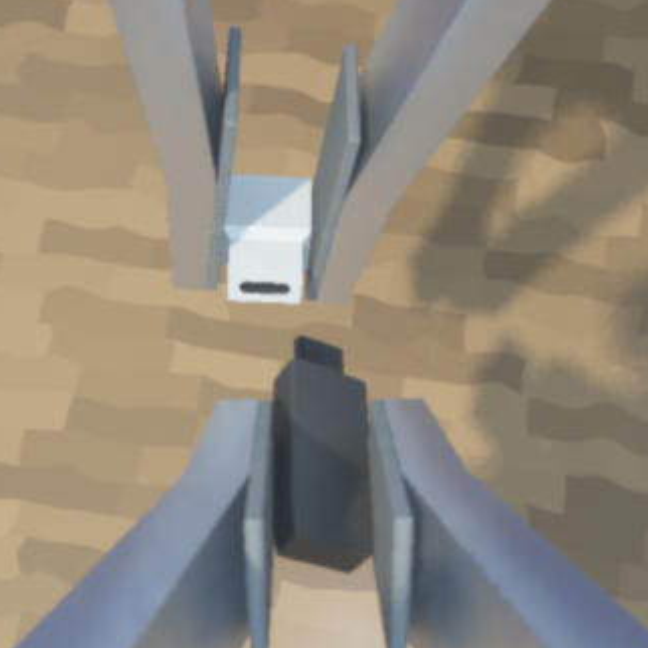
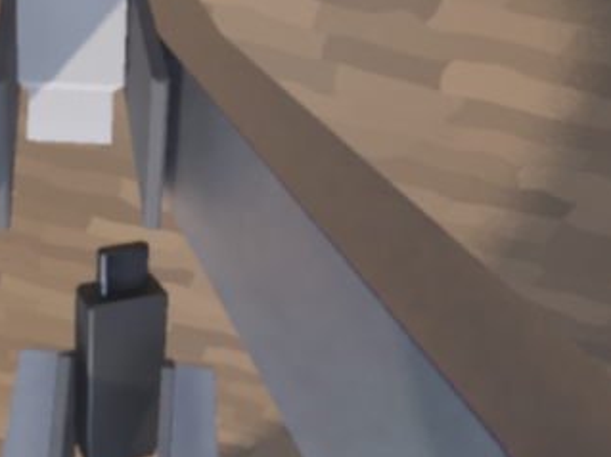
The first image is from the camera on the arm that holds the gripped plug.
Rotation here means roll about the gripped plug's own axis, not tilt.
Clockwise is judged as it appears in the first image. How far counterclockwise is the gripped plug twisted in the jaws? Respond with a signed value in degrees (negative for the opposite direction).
-28
